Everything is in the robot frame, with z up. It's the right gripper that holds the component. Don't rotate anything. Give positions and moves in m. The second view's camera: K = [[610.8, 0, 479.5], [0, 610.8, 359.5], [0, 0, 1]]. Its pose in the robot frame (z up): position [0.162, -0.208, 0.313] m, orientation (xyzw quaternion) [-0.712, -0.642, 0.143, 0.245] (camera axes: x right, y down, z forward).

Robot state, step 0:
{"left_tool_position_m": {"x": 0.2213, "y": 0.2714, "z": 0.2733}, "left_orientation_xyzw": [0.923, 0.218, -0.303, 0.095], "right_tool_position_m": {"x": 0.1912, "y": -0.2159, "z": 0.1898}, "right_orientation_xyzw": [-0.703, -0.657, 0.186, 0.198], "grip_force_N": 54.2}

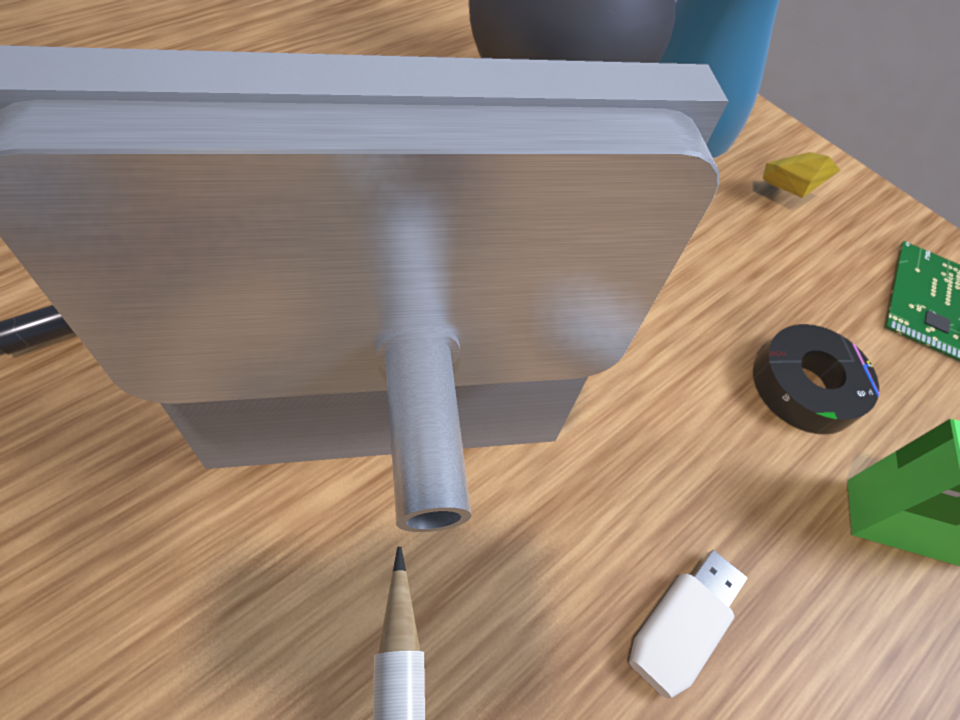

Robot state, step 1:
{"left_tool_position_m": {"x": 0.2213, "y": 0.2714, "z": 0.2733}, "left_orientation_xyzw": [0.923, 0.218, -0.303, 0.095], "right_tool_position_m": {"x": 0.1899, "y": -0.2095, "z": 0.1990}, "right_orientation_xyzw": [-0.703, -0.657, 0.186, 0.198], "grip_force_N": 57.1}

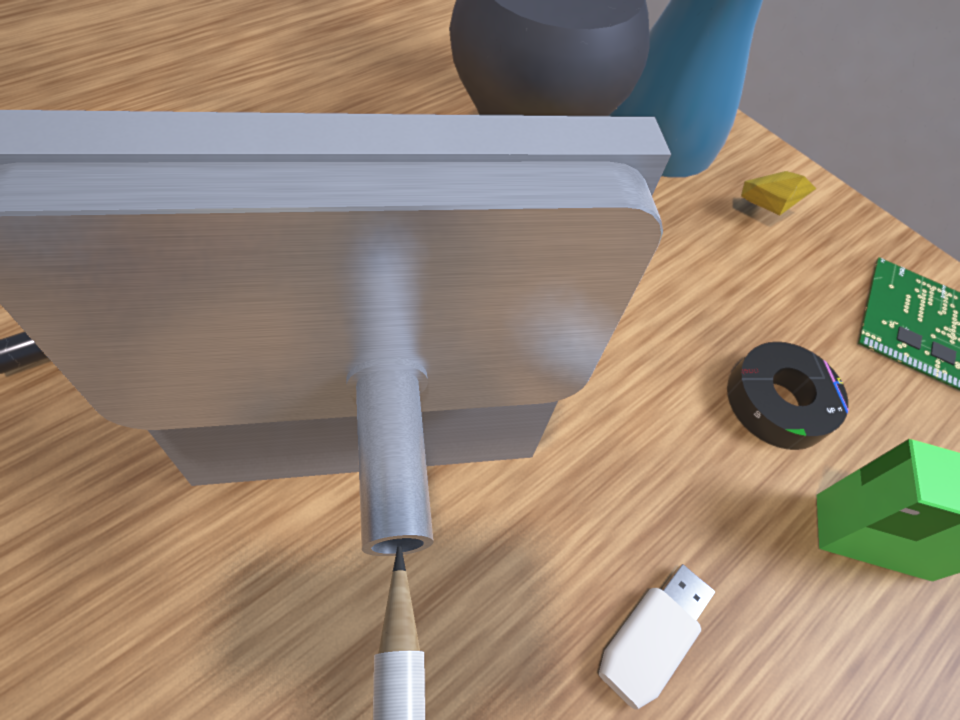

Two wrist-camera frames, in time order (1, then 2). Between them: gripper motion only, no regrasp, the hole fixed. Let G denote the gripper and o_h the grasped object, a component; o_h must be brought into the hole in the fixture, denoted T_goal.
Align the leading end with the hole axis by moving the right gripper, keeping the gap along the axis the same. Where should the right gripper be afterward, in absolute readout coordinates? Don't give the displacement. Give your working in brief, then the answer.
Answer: Now at {"x": 0.1899, "y": -0.2095, "z": 0.1990}
Move by {"x": 0.0000, "y": -0.0002, "z": -0.0049}
x: 0.1899 + 0.0000 = 0.1899
y: -0.2095 - 0.0002 = -0.2097
z: 0.1990 - 0.0049 = 0.1941
=> {"x": 0.1899, "y": -0.2097, "z": 0.1941}
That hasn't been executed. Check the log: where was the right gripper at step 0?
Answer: {"x": 0.1912, "y": -0.2159, "z": 0.1898}
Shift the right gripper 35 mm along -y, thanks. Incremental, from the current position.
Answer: {"x": 0.0000, "y": -0.0350, "z": 0.0000}
